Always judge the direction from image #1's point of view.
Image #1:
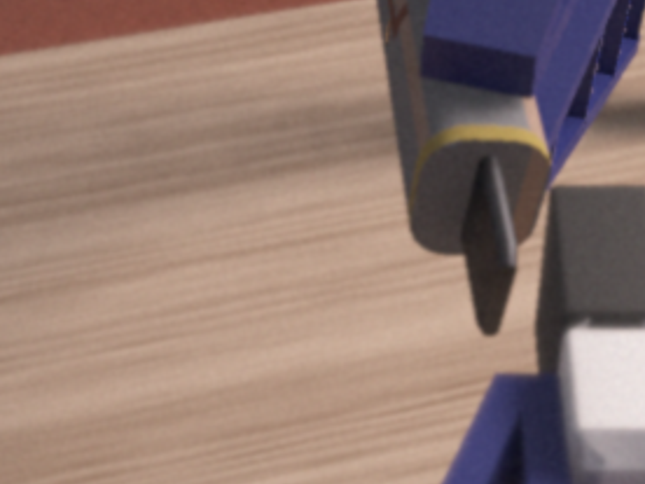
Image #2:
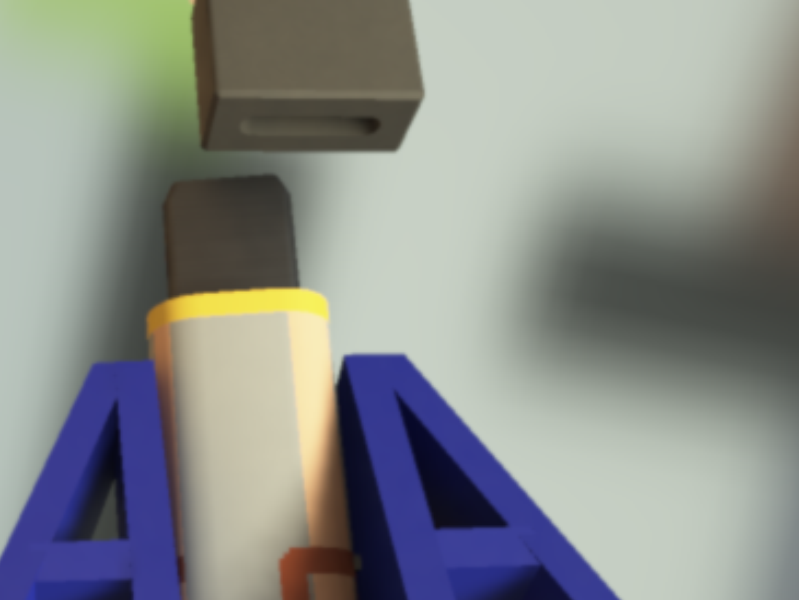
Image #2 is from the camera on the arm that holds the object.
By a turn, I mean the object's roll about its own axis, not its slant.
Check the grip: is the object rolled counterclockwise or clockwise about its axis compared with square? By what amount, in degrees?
5.7° clockwise

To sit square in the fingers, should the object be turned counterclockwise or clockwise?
counterclockwise
